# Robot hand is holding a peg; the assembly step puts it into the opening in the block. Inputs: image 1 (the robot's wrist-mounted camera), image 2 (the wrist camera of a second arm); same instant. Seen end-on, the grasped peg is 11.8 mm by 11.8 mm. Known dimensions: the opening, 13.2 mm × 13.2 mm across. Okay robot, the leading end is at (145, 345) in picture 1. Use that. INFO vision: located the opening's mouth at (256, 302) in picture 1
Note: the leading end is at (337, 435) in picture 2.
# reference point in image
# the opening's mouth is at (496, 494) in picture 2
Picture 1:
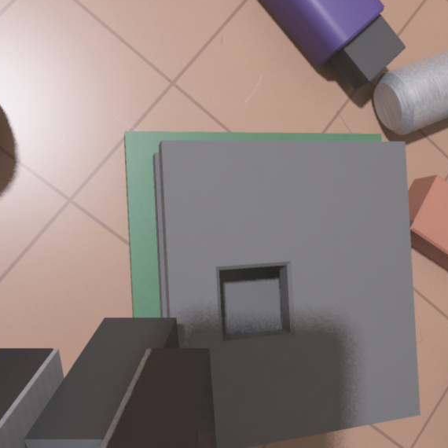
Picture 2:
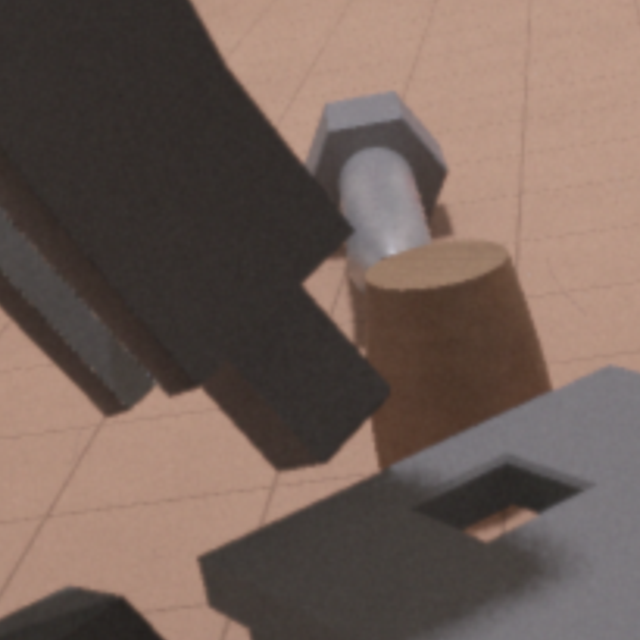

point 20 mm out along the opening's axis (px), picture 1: (289, 316)
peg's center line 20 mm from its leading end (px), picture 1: (104, 428)
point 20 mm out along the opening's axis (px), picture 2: (465, 309)
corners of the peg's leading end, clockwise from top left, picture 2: (347, 408), (388, 398), (327, 464), (288, 471)
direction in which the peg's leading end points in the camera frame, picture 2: [0.63, 0.74, 0.24]
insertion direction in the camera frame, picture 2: [0.16, 0.92, 0.35]
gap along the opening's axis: 3.7 mm
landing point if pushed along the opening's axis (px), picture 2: (344, 466)
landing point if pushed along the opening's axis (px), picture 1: (144, 341)
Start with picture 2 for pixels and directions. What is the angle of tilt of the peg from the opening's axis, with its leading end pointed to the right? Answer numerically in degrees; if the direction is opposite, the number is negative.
29
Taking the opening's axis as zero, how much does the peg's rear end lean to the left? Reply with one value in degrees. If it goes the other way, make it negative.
29
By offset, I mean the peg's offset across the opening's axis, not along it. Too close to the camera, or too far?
Too far.
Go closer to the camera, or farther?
Closer.
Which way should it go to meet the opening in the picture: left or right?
Right
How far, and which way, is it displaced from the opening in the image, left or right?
15.2 mm left
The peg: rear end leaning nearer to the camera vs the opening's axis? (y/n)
no
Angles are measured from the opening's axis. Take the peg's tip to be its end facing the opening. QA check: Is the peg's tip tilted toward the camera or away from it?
The tip is tilted 5° toward the camera.
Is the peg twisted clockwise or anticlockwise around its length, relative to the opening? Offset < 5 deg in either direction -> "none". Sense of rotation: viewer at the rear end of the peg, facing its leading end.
none
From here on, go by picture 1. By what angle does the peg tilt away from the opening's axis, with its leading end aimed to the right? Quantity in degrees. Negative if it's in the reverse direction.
18
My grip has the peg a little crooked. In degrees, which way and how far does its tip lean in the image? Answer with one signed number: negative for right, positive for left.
-18°
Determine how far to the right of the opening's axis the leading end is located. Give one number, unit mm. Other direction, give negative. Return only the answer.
-20.2
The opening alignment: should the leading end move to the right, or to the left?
right
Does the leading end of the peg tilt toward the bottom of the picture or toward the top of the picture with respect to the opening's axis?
up
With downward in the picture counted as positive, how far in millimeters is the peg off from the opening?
+6.0 mm
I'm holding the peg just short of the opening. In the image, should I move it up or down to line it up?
up
